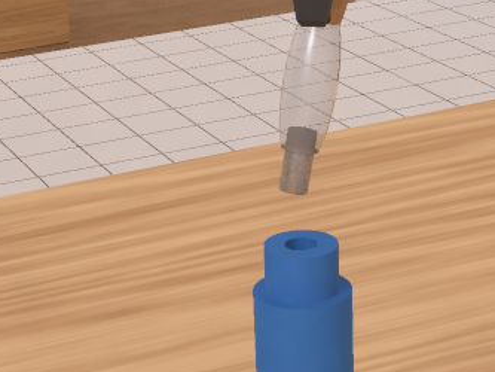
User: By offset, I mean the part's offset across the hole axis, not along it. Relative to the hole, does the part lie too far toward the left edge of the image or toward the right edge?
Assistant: It lies too far toward the left edge.
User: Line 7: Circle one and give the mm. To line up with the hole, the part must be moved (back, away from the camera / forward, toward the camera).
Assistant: Forward, toward the camera, 0.9 mm
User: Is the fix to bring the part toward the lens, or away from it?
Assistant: Toward the lens, 0.9 mm.
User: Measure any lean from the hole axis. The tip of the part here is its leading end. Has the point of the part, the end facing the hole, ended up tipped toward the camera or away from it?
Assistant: Toward the camera
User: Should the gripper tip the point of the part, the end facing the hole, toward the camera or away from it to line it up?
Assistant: Away from it
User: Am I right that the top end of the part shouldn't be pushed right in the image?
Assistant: Yes
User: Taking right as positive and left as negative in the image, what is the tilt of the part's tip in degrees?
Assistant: -10°
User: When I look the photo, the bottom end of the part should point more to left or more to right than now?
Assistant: right
